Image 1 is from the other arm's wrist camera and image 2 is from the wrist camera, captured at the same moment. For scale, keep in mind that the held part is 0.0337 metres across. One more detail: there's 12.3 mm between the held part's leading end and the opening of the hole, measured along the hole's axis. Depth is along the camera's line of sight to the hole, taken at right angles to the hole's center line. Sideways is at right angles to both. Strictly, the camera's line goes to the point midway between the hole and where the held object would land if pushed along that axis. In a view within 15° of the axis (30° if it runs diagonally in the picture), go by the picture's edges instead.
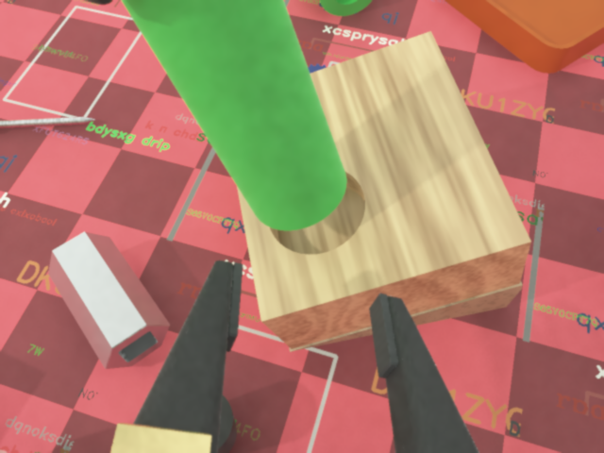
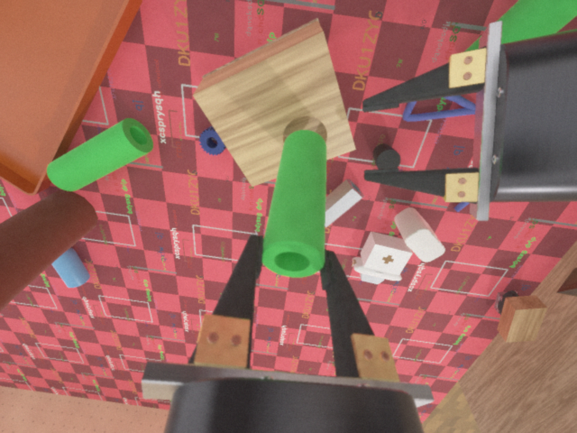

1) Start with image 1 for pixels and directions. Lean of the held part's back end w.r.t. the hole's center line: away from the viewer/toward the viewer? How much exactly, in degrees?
away, 8°
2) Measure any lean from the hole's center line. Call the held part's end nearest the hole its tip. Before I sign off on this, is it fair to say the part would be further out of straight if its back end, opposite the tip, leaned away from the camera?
Yes
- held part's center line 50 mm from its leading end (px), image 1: (242, 74)
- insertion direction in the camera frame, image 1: [0.25, 0.44, 0.86]
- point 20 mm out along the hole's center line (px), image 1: (301, 179)
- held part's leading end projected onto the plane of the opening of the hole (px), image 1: (306, 206)
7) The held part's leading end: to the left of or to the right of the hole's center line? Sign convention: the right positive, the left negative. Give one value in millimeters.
-2.4
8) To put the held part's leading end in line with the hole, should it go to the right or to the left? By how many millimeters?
right, 2.4 mm
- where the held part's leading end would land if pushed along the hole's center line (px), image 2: (303, 141)
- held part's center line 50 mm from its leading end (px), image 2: (299, 193)
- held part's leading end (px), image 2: (304, 149)
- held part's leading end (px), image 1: (297, 188)
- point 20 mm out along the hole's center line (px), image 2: (306, 150)
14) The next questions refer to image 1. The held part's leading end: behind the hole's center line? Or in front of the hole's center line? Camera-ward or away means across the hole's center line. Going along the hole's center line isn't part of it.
behind
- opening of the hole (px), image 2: (305, 137)
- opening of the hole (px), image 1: (315, 208)
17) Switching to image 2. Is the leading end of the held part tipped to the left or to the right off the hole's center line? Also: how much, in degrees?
right, 8°
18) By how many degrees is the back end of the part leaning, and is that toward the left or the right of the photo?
8°, toward the left.
